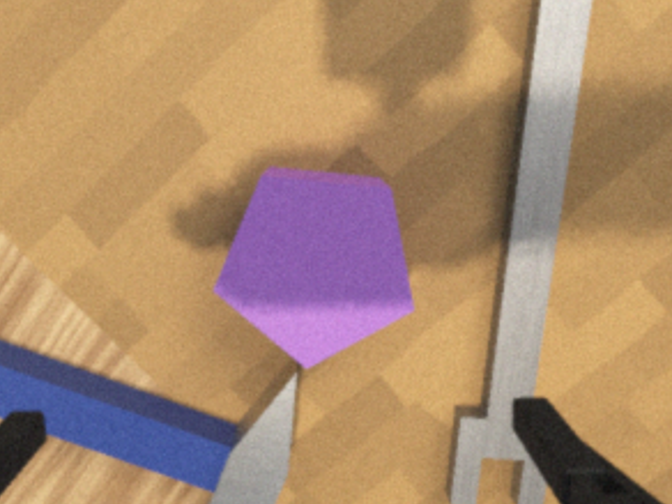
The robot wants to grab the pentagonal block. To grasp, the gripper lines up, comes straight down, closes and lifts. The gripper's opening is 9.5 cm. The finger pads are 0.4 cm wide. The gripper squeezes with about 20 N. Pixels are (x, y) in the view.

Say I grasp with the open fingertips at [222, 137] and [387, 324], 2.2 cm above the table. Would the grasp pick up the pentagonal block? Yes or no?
Yes
